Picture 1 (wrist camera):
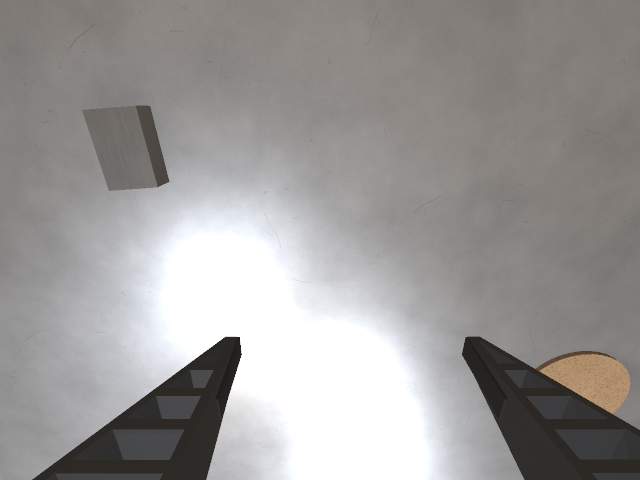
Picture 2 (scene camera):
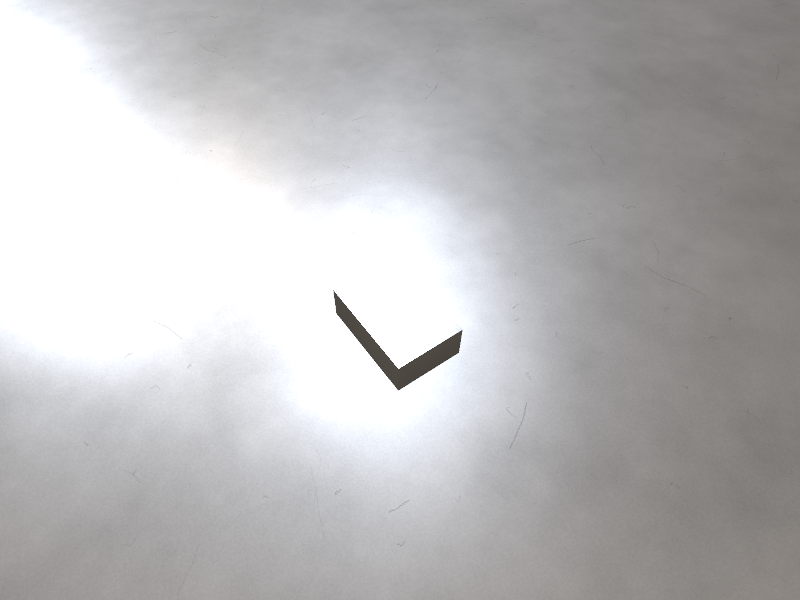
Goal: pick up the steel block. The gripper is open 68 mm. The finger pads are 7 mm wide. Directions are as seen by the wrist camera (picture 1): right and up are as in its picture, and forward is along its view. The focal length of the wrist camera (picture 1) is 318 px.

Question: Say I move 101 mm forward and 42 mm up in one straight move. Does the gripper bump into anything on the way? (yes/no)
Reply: no

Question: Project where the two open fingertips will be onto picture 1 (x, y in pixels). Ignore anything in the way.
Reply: (281, 224) and (390, 224)

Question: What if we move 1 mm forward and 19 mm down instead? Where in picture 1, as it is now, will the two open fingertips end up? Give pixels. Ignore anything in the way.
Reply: (242, 404) and (461, 404)

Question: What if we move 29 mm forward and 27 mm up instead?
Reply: (260, 252) and (431, 252)
